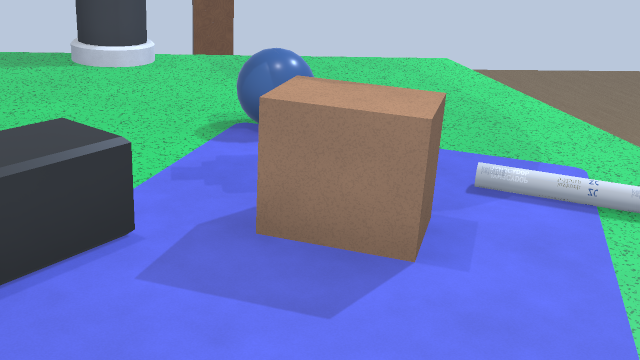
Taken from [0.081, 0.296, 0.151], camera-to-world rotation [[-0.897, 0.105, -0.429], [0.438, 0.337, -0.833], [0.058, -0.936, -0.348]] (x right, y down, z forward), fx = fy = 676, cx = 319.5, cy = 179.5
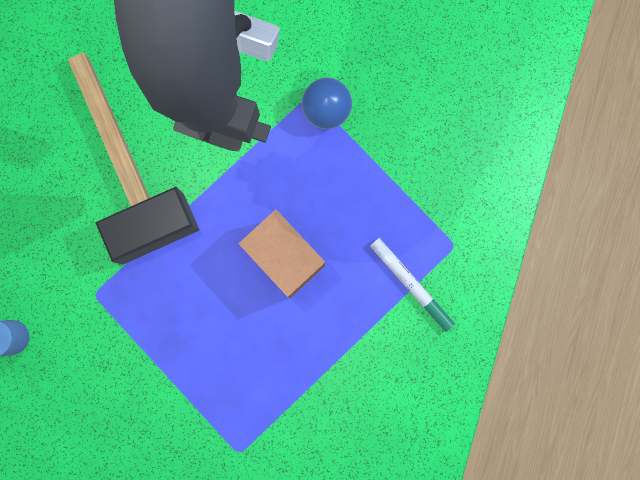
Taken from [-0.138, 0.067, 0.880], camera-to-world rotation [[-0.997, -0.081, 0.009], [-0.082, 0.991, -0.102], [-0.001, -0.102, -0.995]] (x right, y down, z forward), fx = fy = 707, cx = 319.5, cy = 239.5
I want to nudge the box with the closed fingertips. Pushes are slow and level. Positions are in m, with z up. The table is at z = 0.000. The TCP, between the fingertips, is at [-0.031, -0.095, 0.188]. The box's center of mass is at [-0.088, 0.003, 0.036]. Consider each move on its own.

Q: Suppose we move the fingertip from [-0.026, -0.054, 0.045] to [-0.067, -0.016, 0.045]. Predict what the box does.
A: It slides along with almost no turn.

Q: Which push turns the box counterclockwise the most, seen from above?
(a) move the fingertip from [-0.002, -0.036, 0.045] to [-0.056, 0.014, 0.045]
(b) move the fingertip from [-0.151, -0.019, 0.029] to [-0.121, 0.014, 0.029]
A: (a)

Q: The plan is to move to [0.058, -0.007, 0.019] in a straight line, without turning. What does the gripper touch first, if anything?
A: The mallet

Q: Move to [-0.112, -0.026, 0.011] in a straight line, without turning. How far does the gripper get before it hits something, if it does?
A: About 0.136 m

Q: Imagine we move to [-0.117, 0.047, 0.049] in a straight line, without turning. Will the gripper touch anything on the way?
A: Yes.
